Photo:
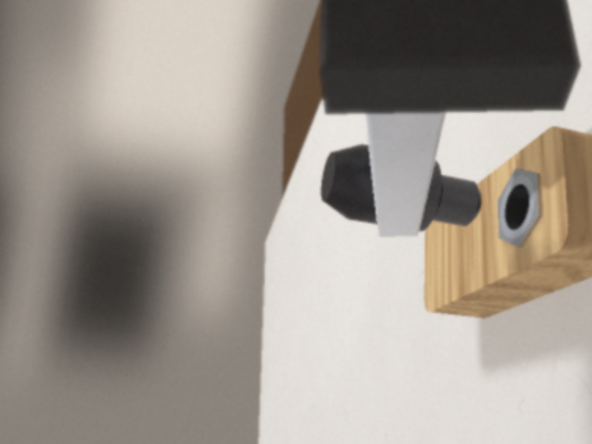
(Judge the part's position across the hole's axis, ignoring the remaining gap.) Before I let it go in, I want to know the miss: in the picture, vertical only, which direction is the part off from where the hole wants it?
Down
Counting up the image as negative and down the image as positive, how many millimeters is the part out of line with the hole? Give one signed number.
+1 mm
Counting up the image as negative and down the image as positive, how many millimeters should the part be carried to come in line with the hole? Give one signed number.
-1 mm
